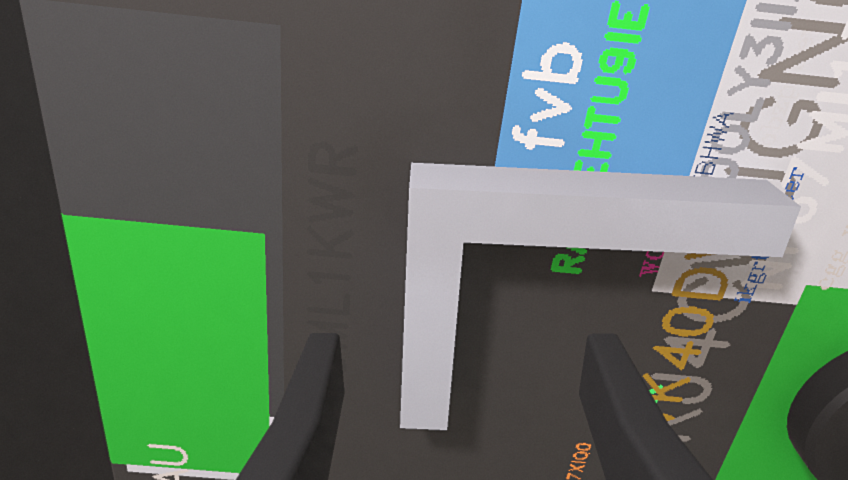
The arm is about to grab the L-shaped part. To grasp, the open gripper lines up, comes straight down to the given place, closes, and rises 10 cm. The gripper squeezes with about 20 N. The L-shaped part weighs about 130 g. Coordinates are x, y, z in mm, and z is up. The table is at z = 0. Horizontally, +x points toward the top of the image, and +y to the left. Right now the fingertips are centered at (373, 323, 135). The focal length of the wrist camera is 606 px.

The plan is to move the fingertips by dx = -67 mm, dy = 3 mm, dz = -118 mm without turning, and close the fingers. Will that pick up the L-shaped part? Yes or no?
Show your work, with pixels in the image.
Open fingertips: (382, 310) and (496, 311)
Their height above the table: 18 mm
Way in: clear.
The fingers overlap it by 9 mm from their tips.
Width at the pads: 21 mm
Once gripped, the pads press on it head-on.
Weight: about 130 g
Center of mass: (522, 258), 44 mm horizontally from the middle of where it's gripped
The pads can hold that.
Answer: Yes

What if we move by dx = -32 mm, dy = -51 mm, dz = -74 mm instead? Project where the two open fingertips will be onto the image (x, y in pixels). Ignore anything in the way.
(527, 297) and (673, 297)

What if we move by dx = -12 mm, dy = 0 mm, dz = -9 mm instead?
(350, 380) and (567, 380)

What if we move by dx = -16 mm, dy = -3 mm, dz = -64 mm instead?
(382, 271) and (540, 271)

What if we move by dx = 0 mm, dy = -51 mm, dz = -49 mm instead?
(549, 251) and (729, 251)

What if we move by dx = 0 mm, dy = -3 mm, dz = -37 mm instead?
(373, 272) and (564, 272)

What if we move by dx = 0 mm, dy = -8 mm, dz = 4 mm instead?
(380, 378) and (627, 379)
